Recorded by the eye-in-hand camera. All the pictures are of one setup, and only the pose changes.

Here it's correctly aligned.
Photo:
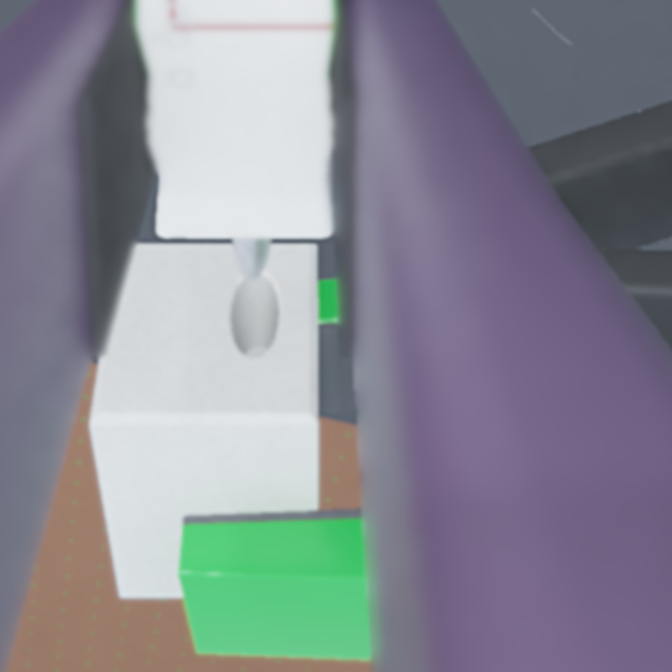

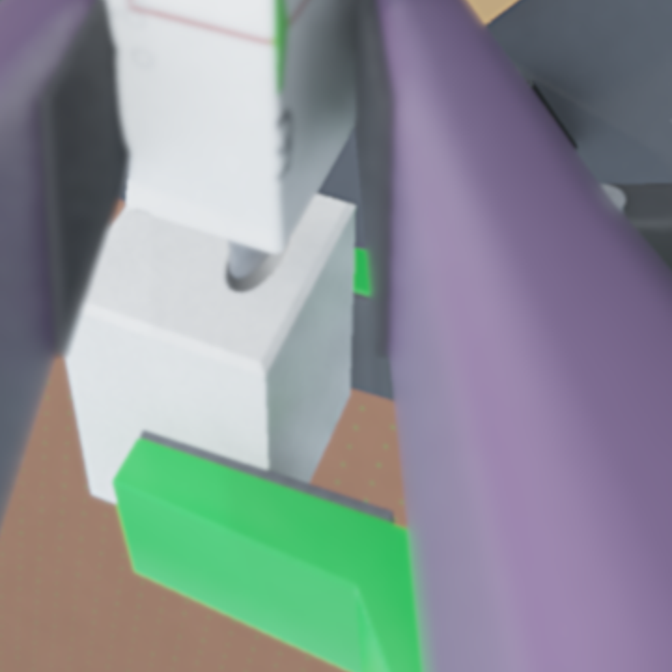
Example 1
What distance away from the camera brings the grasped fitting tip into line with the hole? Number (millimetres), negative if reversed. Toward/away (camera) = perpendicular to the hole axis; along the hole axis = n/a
0.1
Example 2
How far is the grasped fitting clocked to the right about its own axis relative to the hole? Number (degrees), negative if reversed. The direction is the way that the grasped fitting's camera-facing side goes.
0
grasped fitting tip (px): x=256, y=244
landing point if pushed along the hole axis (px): x=256, y=251
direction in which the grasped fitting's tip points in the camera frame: [0.00, 0.79, 0.62]

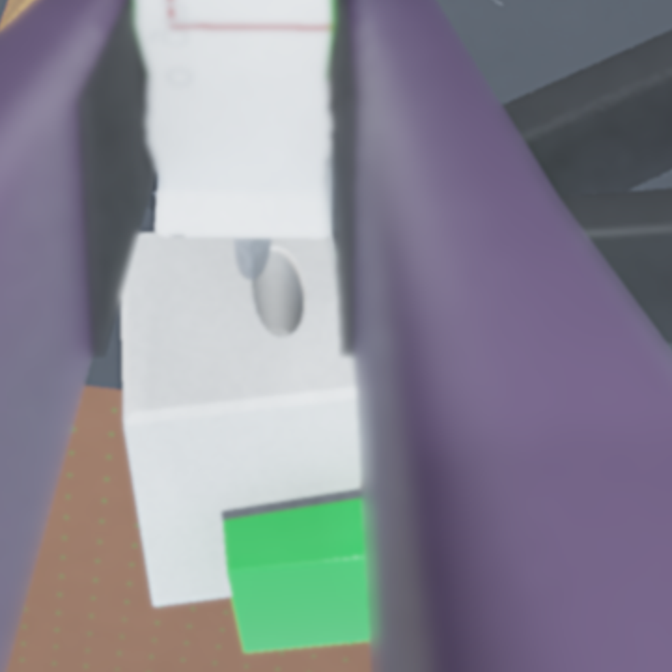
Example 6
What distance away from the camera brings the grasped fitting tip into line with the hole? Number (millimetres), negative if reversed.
-2.7
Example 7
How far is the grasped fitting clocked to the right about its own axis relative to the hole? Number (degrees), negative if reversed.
-8
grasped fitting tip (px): x=253, y=244
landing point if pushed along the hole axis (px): x=254, y=270
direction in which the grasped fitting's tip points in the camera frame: [0.00, 0.79, 0.62]

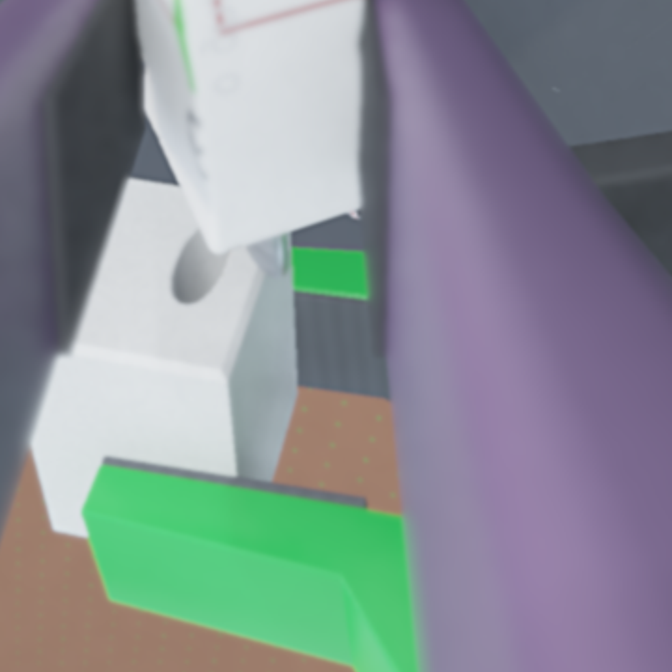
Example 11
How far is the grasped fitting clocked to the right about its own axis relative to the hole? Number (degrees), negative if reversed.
35
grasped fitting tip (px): x=264, y=245
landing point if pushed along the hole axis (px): x=265, y=259
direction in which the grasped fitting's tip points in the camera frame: [0.05, 0.79, 0.61]

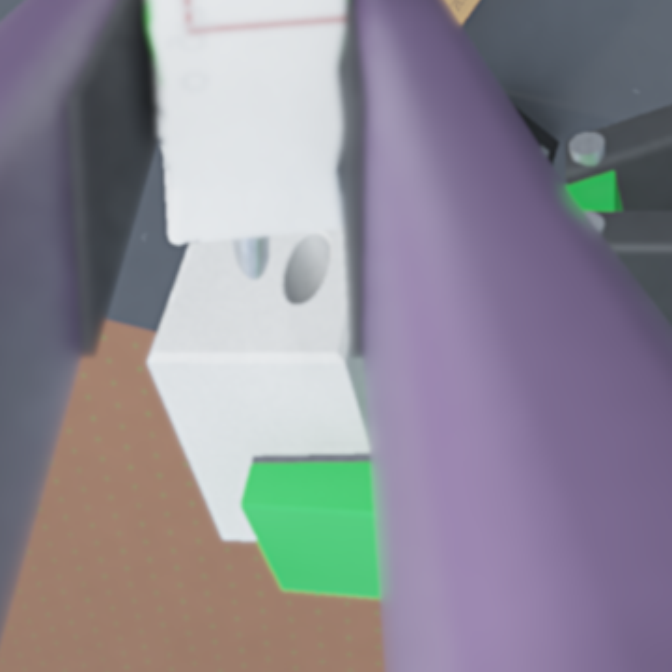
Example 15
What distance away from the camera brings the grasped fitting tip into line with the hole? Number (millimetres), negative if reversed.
10.3
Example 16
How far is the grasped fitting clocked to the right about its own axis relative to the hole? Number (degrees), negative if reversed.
18
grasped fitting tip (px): x=250, y=244
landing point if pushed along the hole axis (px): x=284, y=344
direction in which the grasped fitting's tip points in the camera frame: [0.00, 0.79, 0.62]

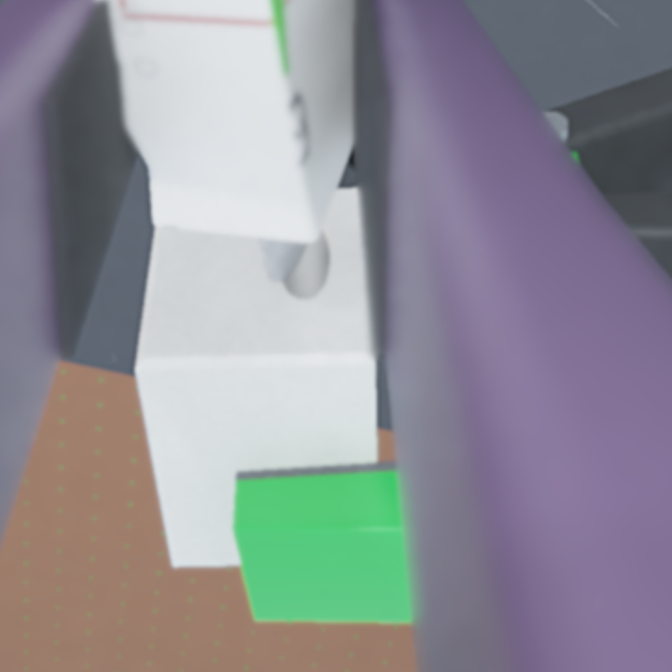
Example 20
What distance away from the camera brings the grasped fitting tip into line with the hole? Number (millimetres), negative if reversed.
0.7
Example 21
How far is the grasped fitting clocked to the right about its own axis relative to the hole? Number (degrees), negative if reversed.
-15
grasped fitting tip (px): x=288, y=247
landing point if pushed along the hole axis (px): x=289, y=261
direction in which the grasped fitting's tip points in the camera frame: [0.13, 0.80, 0.58]

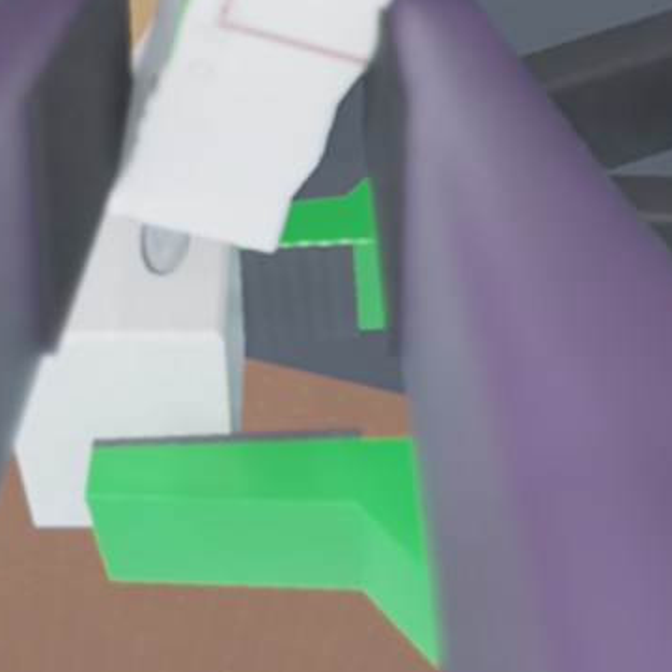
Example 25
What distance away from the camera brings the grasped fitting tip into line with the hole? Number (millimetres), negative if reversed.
2.2
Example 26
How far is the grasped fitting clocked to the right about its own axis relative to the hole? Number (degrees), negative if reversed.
0
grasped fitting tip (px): x=163, y=234
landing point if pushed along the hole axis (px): x=165, y=247
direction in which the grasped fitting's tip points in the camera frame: [-0.33, 0.73, 0.59]

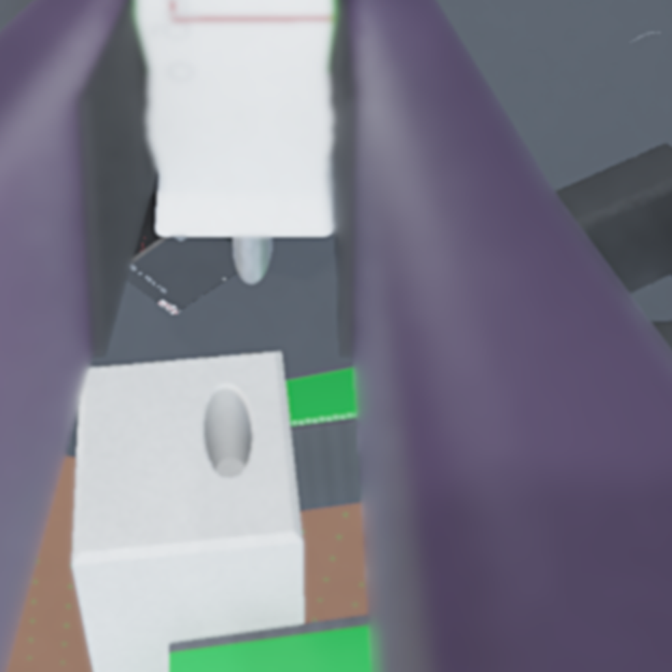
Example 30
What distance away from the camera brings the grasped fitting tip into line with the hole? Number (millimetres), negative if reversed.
-6.3
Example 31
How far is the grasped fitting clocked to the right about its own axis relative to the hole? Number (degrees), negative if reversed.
-6
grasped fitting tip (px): x=253, y=248
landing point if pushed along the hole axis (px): x=258, y=378
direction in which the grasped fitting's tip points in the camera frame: [0.00, 0.80, 0.59]
